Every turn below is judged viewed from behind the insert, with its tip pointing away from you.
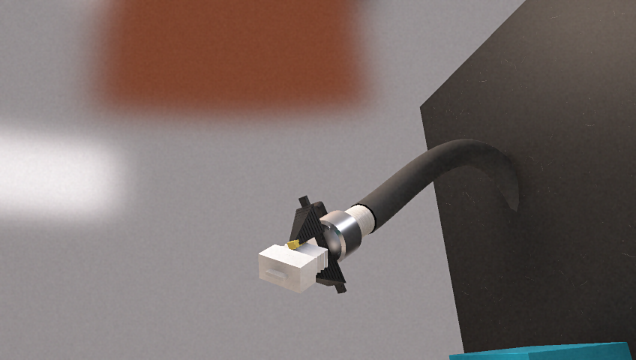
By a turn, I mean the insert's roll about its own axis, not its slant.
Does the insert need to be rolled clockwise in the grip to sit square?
Yes

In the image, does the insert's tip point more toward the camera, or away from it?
Toward
